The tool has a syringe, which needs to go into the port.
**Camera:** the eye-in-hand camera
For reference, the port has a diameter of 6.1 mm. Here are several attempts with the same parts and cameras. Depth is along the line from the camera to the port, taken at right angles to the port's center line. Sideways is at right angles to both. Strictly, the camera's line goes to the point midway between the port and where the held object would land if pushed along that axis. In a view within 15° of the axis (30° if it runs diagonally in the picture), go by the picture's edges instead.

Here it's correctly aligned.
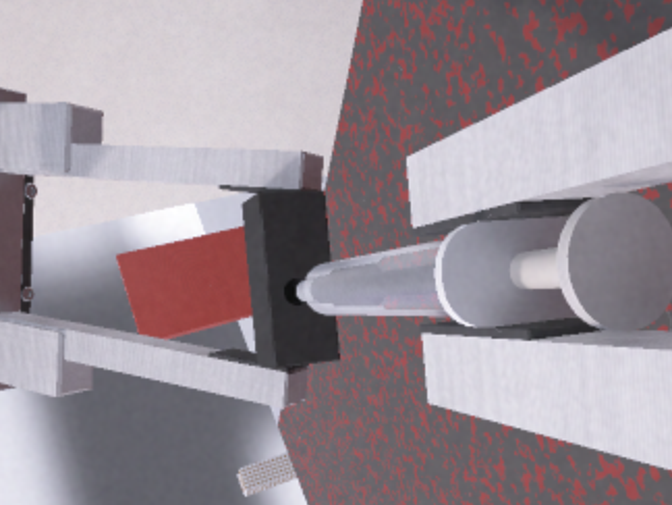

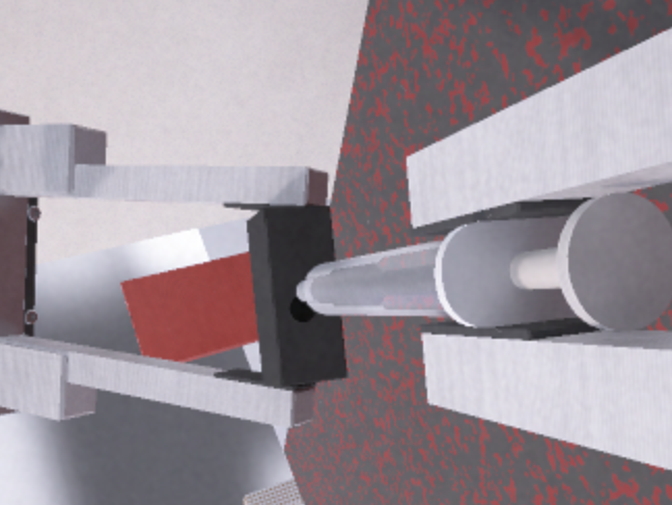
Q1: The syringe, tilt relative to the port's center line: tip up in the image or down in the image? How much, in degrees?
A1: Up, 2.1 degrees
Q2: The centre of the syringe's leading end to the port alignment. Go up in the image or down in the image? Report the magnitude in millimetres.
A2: Down, 4 mm
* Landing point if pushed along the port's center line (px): (300, 292)

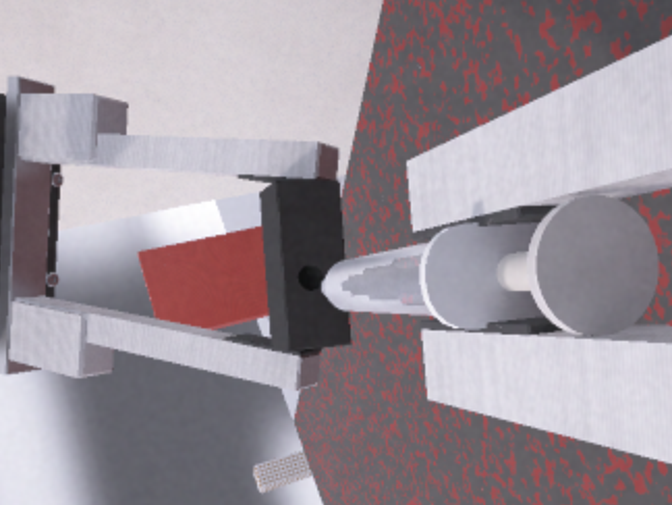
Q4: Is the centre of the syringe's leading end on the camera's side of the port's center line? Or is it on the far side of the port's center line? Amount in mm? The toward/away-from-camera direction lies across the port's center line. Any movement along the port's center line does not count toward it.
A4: Far side, 1 mm
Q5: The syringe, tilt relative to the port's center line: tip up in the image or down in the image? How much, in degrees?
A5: Up, 0.1 degrees
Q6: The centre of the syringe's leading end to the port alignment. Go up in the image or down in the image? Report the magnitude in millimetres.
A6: Up, 3 mm
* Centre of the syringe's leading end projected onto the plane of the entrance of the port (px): (316, 288)

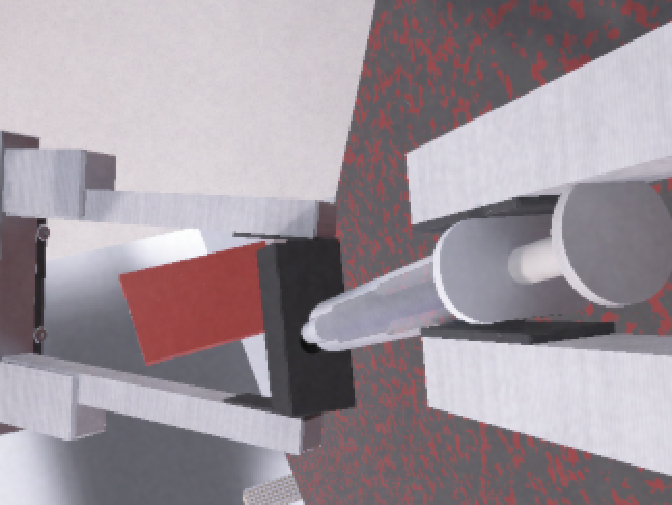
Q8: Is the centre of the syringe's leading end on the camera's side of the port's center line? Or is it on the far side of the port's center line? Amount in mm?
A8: Camera's side, 2 mm
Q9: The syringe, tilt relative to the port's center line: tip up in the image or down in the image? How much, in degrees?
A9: Down, 5.1 degrees
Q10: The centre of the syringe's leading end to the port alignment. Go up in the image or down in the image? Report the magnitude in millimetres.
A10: Down, 2 mm
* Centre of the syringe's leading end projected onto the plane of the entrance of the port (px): (302, 332)

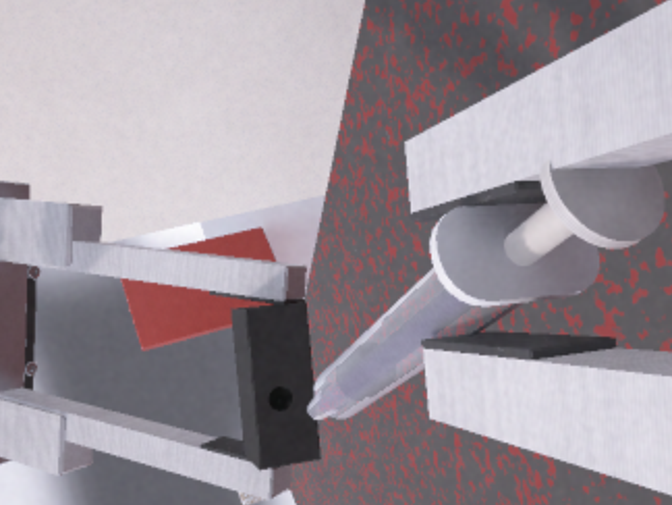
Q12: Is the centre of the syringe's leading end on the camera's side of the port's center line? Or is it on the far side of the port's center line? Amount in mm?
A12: Far side, 1 mm
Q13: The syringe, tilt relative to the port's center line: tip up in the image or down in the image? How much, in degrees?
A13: Down, 17.1 degrees
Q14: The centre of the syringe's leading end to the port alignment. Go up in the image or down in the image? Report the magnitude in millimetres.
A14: Down, 1 mm
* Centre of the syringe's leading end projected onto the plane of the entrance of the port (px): (286, 395)
